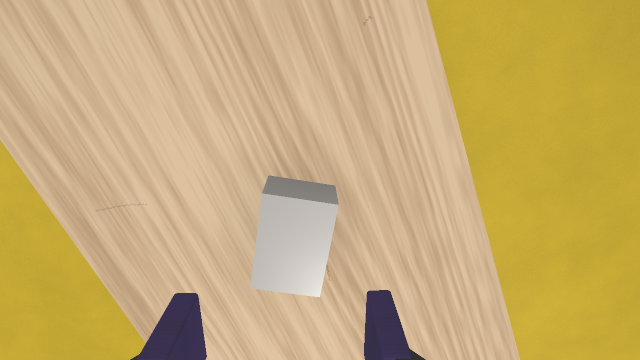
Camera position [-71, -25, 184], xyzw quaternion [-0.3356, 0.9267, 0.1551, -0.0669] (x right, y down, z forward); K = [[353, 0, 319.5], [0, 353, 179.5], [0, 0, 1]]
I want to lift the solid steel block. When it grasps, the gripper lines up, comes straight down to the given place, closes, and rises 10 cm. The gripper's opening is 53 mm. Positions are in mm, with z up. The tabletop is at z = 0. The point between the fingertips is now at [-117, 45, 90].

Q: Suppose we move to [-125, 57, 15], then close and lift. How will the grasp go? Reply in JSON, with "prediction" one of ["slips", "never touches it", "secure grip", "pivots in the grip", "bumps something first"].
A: {"prediction": "secure grip"}

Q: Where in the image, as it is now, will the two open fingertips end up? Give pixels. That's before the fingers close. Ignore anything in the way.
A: [244, 246] and [342, 245]
